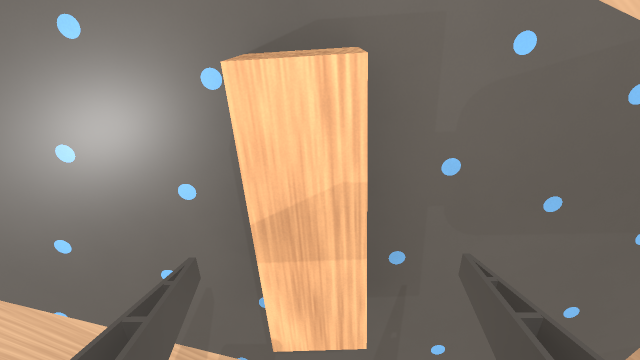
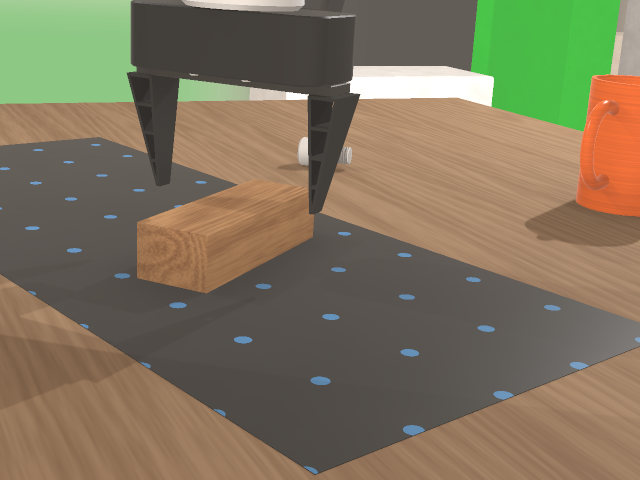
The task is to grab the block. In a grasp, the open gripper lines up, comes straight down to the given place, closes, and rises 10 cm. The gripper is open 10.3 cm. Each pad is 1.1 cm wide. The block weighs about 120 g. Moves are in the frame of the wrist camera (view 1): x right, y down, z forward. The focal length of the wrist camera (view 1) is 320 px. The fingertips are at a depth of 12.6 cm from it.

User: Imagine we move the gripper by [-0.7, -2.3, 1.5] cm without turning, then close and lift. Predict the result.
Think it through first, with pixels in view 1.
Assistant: Open fingertips: [195, 207] and [428, 202]
Their height above the table: 1.6 cm
Way in: clear.
The fingers overlap it by 1.7 cm from their tips.
Width at the pads: 4.5 cm
Once gripped, the pads press on it head-on.
Weight: about 120 g
Center of mass: [311, 215], 0.5 cm horizontally from the middle of where it's gripped
The pads can hold that.
Answer: It's held firmly, and lifts cleanly.

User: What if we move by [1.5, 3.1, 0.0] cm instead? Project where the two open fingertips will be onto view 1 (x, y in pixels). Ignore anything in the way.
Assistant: [237, 345] and [499, 343]

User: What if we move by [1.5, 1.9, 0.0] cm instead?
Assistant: [236, 316] and [498, 313]
